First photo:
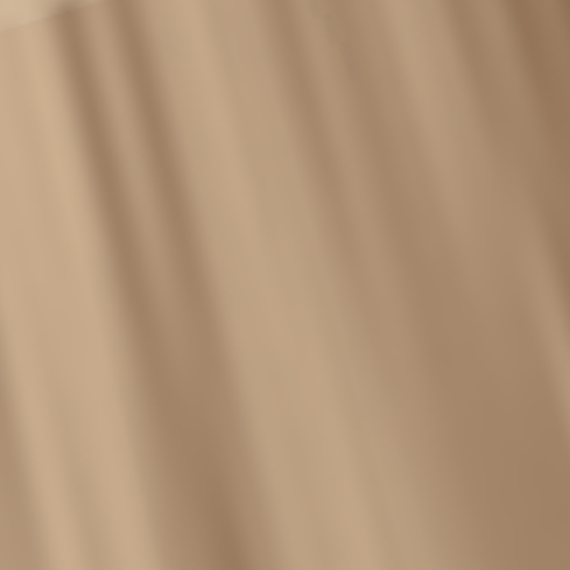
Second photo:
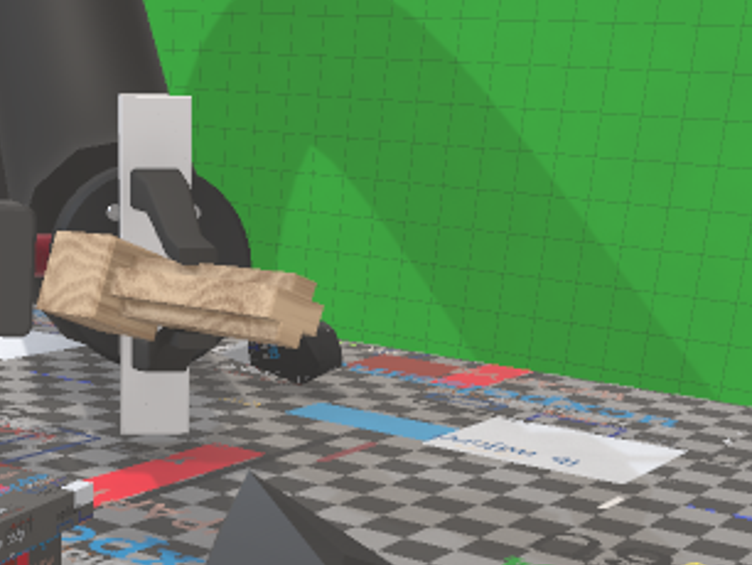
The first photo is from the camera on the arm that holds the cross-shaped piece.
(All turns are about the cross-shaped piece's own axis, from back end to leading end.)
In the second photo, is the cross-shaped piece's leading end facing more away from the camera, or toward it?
toward
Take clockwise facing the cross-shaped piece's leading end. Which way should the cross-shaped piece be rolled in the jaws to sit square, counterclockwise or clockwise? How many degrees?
20° counterclockwise
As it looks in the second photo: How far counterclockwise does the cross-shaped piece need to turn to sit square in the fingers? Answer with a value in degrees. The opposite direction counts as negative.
20
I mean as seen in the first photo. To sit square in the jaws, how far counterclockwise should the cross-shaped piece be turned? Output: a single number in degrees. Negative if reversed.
-20
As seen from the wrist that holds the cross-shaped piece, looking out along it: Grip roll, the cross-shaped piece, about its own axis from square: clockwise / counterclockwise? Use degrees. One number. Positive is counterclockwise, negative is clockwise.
20
